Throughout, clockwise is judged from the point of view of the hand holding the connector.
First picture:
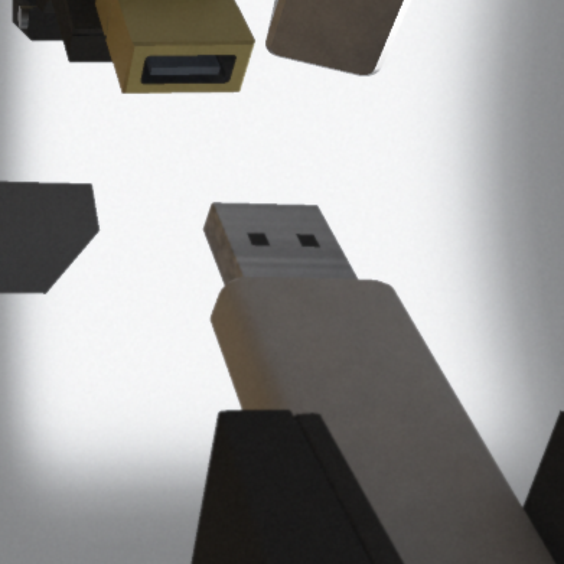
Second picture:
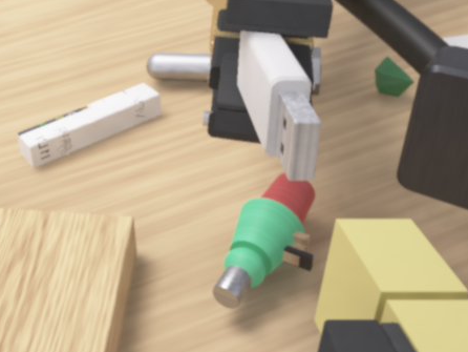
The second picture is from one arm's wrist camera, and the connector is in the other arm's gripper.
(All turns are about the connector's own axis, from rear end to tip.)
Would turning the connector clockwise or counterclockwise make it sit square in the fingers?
counterclockwise
